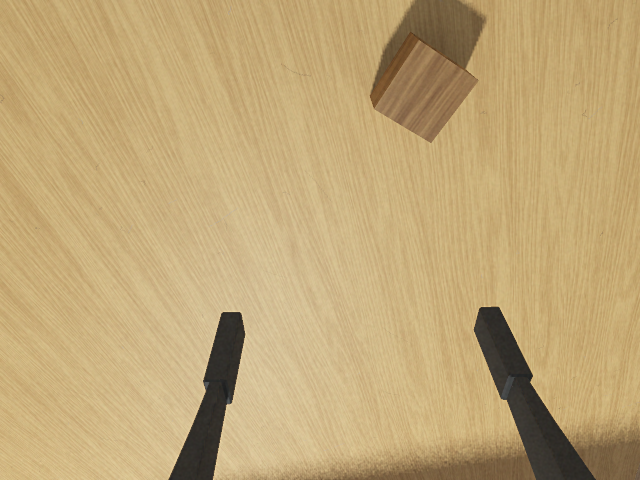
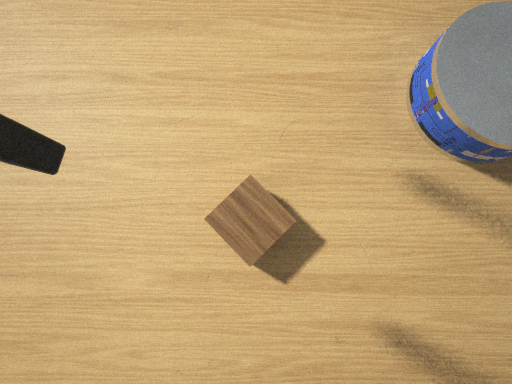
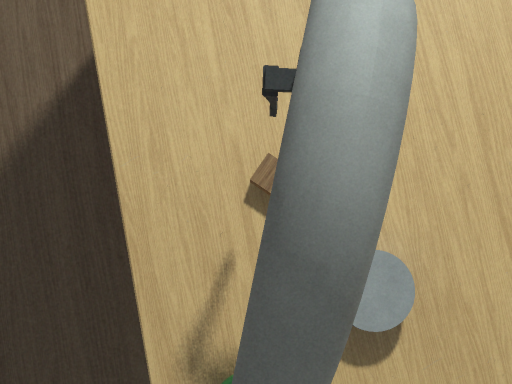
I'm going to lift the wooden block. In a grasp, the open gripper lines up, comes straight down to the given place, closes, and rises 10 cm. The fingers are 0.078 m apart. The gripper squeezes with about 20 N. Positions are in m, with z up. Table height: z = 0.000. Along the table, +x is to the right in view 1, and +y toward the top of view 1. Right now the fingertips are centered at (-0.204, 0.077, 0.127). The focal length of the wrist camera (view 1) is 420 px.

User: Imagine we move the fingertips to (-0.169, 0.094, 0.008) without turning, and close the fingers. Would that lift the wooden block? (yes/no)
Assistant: no

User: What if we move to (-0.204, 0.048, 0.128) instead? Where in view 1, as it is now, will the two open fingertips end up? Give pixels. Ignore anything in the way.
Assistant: (251, 381) and (460, 378)

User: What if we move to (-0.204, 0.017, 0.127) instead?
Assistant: (258, 423) and (445, 421)

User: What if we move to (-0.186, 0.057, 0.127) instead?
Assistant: (300, 362) and (515, 358)

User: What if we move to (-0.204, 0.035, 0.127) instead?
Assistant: (255, 399) and (452, 396)

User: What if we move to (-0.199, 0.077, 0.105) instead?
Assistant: (265, 281) and (472, 277)

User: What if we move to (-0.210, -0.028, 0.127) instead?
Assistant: (254, 477) and (416, 475)

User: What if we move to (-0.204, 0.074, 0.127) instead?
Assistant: (244, 330) and (473, 326)
